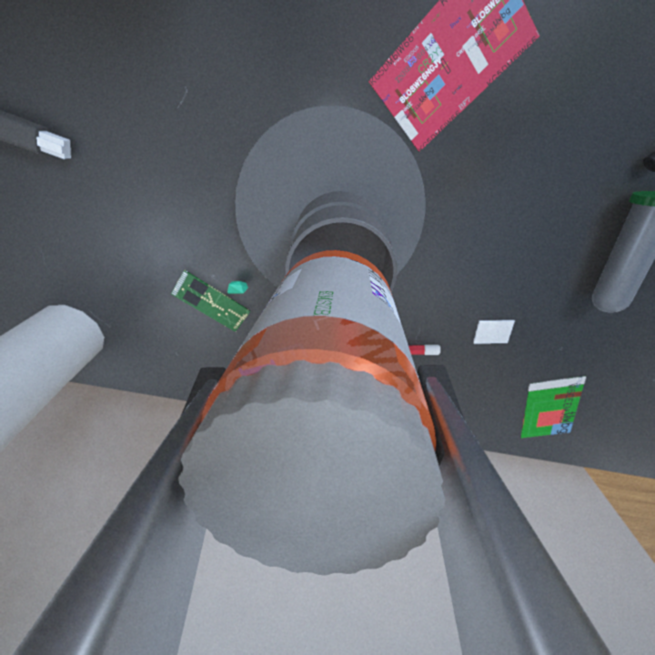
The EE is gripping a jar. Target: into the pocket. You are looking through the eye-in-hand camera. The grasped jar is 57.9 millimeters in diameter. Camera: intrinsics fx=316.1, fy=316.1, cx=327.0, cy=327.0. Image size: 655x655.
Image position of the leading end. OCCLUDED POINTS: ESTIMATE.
(334, 306)
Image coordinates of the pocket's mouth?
(340, 275)
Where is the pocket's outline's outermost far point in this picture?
(341, 320)
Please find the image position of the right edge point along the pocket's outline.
(393, 273)
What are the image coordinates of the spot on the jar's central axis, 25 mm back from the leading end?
(331, 328)
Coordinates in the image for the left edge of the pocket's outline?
(289, 277)
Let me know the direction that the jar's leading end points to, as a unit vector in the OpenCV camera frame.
[0.07, -0.44, 0.89]
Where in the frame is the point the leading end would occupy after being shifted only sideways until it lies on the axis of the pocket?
(342, 298)
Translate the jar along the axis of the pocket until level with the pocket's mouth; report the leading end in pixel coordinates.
(334, 283)
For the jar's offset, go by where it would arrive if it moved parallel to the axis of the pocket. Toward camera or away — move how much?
4.5 mm toward the camera.
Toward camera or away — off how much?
4.5 mm away from the camera.
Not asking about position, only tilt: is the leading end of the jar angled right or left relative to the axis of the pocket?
right
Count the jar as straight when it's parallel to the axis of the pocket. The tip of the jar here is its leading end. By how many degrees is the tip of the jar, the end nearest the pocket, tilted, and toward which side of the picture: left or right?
3° to the right
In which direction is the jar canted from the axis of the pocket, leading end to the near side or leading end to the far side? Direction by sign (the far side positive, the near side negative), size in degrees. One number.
6
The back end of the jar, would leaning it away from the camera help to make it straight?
Yes
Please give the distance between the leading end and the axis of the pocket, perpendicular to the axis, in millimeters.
6.0
